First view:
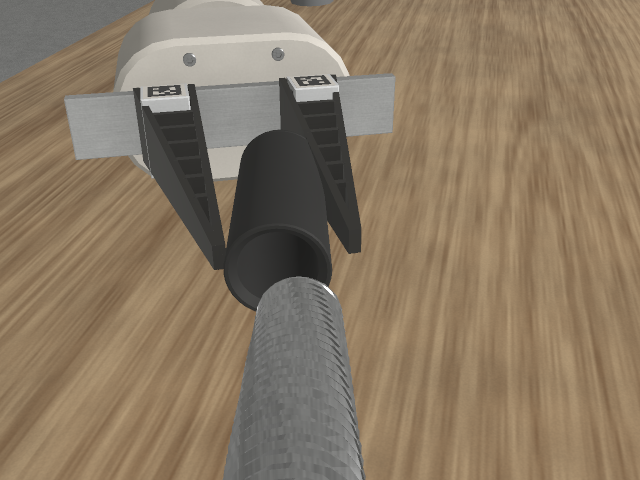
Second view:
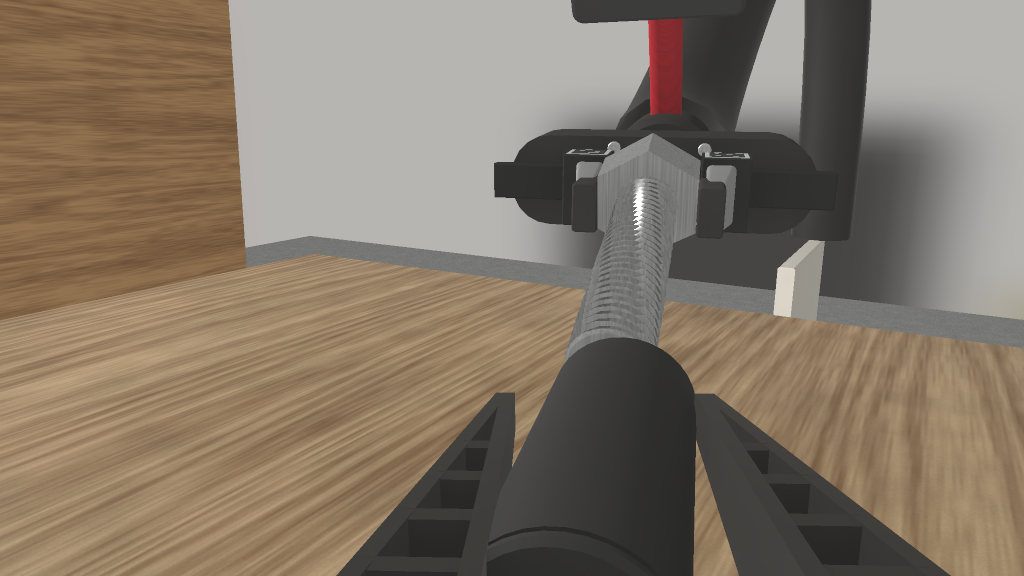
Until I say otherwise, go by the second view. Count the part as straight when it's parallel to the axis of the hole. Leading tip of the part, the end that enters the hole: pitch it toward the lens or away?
Toward the lens
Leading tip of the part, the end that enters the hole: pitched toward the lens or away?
Away
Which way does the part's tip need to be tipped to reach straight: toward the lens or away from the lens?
Toward the lens, by 14°.
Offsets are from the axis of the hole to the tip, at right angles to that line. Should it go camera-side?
Yes.
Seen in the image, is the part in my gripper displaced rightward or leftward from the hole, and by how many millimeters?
Leftward, 4.9 mm
